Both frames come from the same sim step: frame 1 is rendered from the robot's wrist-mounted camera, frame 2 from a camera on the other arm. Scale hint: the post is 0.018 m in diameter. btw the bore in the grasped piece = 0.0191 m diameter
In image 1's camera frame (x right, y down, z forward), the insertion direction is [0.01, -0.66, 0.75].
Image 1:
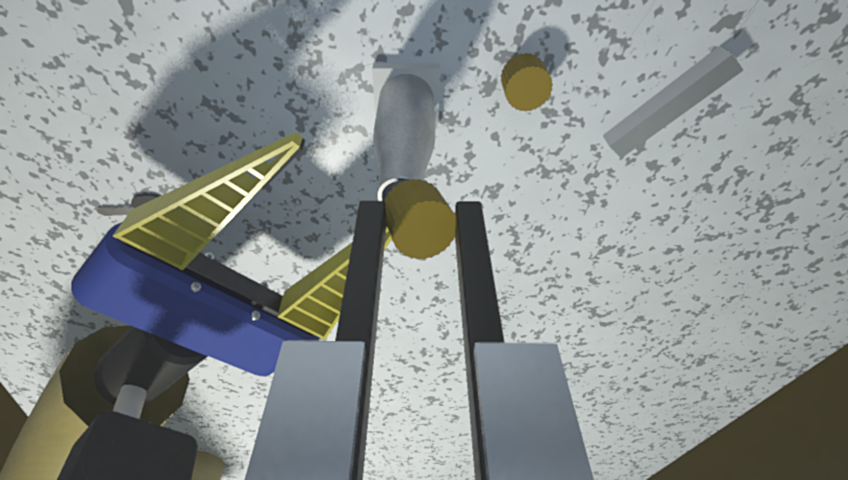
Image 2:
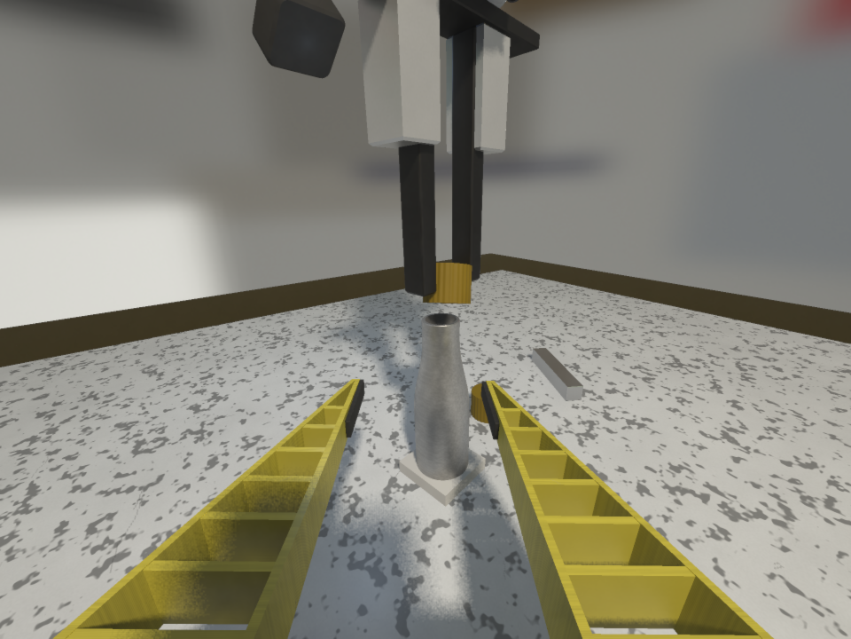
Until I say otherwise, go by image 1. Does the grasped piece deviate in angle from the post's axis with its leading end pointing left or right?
Left
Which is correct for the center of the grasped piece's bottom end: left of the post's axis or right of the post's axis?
Right
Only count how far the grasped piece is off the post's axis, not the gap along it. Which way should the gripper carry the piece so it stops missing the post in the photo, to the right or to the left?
It should carry it to the left.
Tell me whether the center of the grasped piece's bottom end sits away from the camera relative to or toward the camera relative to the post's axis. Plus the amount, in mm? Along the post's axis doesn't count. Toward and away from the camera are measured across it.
0 mm
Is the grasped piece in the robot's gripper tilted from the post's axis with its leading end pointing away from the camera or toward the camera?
Away
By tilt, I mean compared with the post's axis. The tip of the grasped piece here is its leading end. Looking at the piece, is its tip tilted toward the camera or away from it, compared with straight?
away
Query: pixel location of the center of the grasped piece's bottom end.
(412, 207)
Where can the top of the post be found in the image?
(400, 196)
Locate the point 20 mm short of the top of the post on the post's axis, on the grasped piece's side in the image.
(398, 231)
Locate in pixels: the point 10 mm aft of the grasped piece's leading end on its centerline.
(419, 220)
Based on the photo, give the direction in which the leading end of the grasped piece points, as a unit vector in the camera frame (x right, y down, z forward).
[-0.25, -0.50, 0.83]
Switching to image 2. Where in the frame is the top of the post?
(440, 319)
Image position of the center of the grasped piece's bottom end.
(446, 303)
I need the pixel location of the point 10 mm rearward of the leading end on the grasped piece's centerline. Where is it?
(447, 282)
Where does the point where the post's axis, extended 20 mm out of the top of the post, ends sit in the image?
(440, 277)
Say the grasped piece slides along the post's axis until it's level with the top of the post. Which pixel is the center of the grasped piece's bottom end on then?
(446, 316)
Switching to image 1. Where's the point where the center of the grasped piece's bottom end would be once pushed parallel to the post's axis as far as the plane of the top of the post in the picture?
(412, 196)
